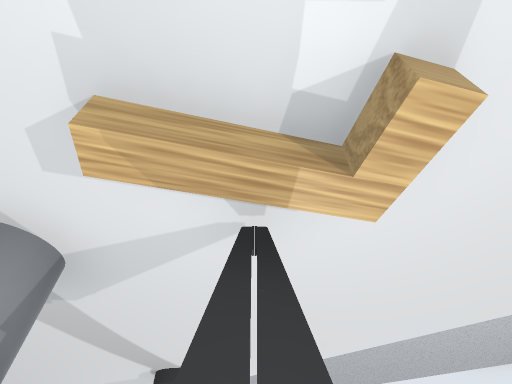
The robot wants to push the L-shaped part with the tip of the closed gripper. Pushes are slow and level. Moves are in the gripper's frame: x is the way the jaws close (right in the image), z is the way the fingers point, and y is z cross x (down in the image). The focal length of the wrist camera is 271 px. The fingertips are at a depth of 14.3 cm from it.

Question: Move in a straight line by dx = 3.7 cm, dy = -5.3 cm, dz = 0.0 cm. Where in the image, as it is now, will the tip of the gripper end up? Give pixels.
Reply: [350, 146]

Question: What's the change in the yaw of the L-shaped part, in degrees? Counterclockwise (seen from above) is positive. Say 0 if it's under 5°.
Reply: 24

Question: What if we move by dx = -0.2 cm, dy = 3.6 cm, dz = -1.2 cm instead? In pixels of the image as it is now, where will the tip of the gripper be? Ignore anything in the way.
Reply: [251, 283]

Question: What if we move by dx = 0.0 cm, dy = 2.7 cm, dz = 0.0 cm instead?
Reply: [254, 256]

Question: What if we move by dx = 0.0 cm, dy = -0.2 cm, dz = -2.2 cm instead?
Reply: [253, 263]

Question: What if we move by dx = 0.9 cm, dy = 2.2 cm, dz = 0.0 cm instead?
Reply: [270, 252]

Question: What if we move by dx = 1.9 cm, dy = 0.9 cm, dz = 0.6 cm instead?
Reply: [288, 230]
